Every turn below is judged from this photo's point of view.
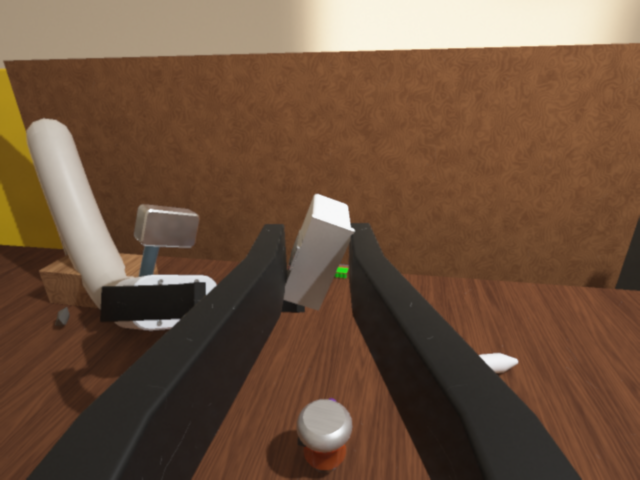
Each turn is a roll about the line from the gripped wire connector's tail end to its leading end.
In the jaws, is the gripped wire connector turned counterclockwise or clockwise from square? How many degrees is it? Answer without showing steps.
clockwise, 22 deg
